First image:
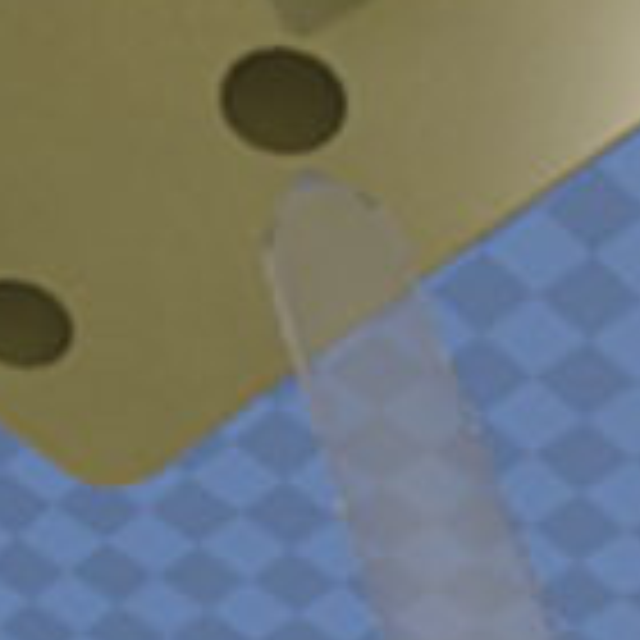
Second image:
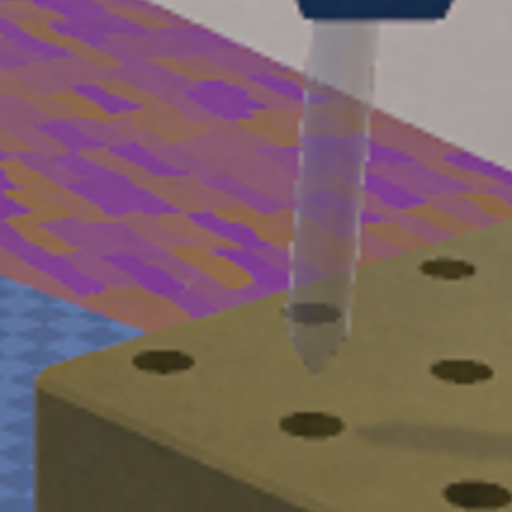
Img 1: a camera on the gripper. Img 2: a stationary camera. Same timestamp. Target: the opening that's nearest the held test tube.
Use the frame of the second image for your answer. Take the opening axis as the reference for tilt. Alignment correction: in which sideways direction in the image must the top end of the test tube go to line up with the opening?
Left
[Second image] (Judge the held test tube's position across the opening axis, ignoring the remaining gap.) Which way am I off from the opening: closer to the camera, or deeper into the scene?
Closer to the camera.
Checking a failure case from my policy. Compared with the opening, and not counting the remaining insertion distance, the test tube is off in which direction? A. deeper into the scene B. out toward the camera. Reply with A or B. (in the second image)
B
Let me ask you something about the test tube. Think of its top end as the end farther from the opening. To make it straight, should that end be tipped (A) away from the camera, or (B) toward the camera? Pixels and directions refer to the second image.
A
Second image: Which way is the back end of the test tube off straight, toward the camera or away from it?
Toward the camera, by 18.9°.
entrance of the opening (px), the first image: (282, 102)
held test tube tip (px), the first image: (307, 182)
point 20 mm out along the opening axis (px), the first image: (239, 260)
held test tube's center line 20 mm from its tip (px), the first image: (366, 350)
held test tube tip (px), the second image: (314, 369)
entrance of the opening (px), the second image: (311, 424)
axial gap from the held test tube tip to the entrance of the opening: 10 mm
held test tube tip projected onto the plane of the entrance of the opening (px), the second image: (311, 433)
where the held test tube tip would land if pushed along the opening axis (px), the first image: (326, 105)
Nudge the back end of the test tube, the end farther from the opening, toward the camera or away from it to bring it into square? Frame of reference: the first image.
Away from it
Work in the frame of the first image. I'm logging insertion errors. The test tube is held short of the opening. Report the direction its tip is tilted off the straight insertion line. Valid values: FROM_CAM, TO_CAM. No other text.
FROM_CAM
